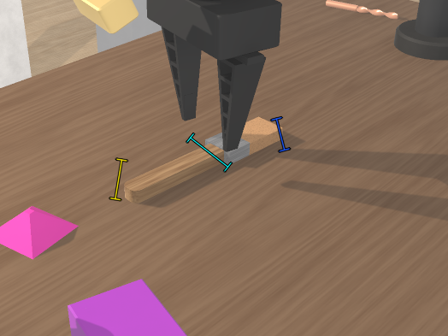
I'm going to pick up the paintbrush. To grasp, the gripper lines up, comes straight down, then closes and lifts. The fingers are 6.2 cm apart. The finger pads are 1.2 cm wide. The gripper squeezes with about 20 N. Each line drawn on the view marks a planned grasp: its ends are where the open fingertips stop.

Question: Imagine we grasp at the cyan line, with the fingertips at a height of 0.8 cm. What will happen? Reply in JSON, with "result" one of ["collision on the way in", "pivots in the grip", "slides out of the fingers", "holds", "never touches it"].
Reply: {"result": "holds"}
